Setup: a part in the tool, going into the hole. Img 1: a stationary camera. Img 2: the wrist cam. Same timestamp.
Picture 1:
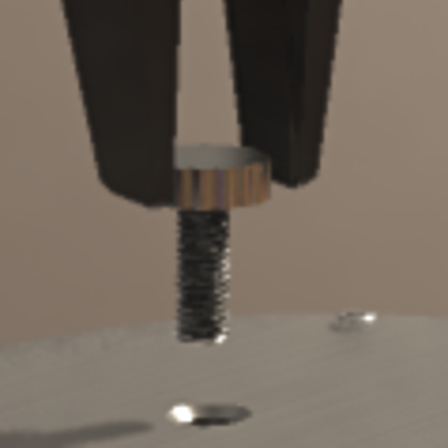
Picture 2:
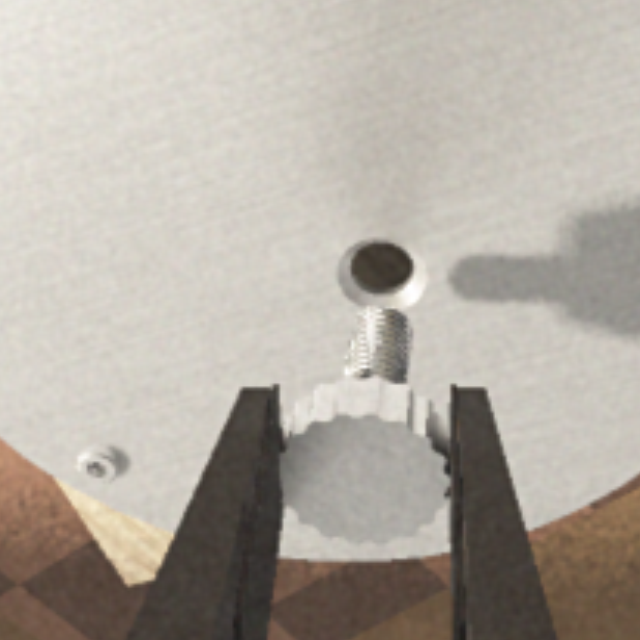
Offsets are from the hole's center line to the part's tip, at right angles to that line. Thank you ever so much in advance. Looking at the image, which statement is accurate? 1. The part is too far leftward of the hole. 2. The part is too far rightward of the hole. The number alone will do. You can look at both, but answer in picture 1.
1
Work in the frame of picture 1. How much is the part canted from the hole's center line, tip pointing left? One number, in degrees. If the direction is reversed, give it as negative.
1.7
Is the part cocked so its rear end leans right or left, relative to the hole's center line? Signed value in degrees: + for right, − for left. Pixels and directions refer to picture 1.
1.7
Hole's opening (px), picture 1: (209, 415)
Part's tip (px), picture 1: (202, 338)
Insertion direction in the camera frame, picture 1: [0.00, 0.98, 0.18]
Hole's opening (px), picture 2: (381, 275)
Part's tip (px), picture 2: (382, 329)
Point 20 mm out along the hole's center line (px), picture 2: (373, 370)
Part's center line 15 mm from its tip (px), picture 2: (372, 407)
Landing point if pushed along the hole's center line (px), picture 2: (387, 277)
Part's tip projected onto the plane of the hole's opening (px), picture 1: (203, 415)
